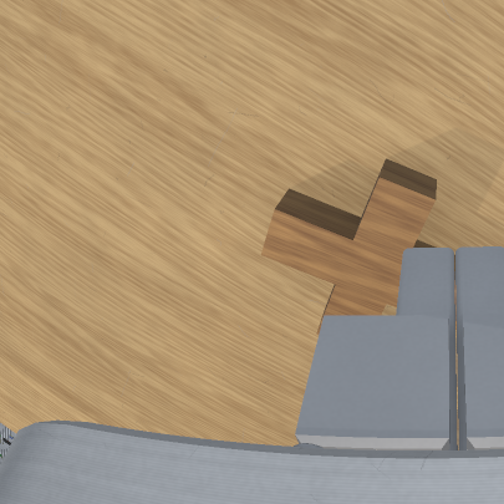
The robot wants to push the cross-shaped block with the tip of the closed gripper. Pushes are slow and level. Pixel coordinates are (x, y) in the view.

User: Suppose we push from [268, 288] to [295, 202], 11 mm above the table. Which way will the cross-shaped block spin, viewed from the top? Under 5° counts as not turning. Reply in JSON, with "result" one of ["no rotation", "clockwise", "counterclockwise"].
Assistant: {"result": "clockwise"}
